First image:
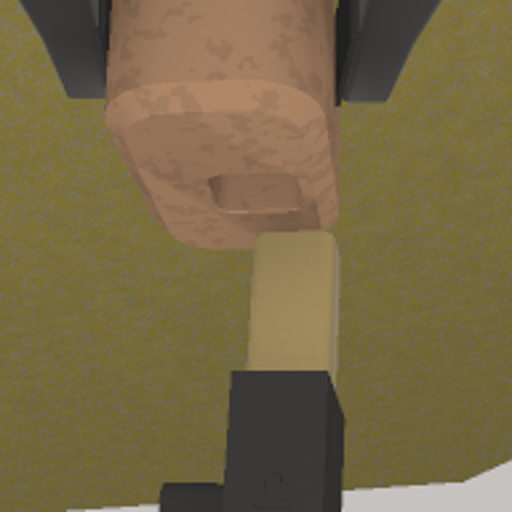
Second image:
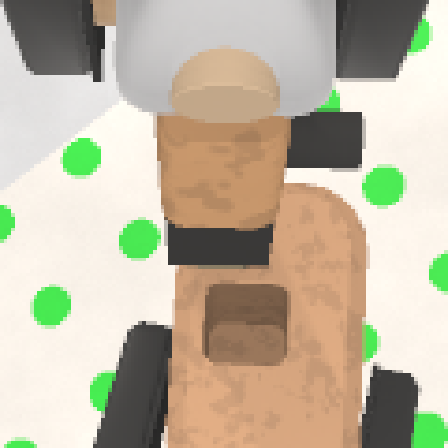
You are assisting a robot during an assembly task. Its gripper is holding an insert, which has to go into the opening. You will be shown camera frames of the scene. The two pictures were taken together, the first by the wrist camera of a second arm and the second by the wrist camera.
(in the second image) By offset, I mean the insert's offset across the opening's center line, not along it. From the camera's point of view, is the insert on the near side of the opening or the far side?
The far side.
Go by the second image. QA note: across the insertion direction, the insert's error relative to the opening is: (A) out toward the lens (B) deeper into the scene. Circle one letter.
B
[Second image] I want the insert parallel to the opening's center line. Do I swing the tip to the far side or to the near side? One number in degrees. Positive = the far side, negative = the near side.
-2
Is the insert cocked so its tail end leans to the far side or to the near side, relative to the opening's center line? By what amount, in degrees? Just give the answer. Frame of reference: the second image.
Near side, 2 degrees
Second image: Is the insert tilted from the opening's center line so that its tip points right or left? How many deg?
Left, 2 degrees
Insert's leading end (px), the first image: (298, 247)
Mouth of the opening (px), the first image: (255, 193)
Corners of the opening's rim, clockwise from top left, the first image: (205, 176), (295, 173), (303, 210), (219, 212)
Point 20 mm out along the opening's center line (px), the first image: (251, 355)
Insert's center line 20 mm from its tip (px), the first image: (291, 399)
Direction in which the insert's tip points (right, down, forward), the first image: [0.06, -0.94, 0.33]
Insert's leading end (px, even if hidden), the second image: (217, 230)
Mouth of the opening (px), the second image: (246, 323)
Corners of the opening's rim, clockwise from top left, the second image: (206, 280), (290, 285), (286, 366), (201, 361)
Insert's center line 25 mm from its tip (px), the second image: (220, 164)
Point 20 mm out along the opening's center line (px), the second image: (245, 276)
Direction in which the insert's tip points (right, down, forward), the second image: [-0.02, 0.18, 0.98]
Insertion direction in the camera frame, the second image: [0.01, 0.21, 0.98]
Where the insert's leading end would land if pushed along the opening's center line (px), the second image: (218, 236)
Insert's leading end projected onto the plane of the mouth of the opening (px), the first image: (298, 229)
